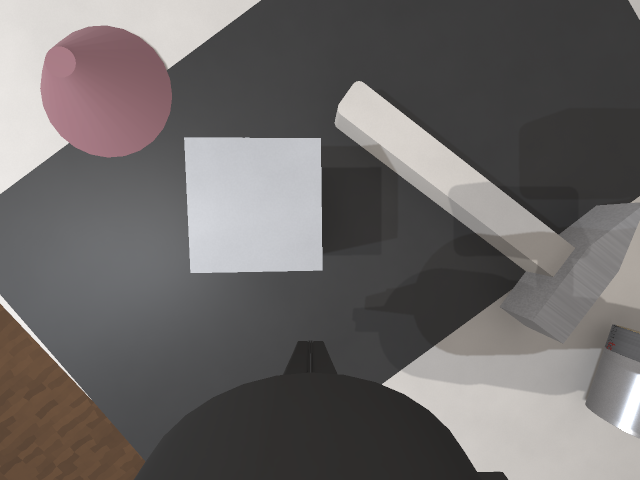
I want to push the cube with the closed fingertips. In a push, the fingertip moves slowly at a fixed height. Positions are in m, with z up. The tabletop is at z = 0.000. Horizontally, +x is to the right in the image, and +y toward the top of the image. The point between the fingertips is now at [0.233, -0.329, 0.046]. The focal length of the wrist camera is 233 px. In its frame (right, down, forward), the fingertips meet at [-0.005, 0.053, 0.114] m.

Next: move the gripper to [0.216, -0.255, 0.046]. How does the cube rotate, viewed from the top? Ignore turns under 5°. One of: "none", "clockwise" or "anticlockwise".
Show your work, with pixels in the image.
The push goes from [310, 348] to [273, 193].
In the image, it goes mostly up.
The center of mass is at [267, 210]. Projected to the push's height, it's at [260, 207].
The push's line passes right of the center of mass.
Pushing up, right of the center of mass, turns it counterclockwise.
Answer: anticlockwise

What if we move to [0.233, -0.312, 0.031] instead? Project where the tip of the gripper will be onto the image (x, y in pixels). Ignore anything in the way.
[310, 303]

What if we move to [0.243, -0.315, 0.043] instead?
[329, 316]

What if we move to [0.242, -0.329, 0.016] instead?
[325, 322]
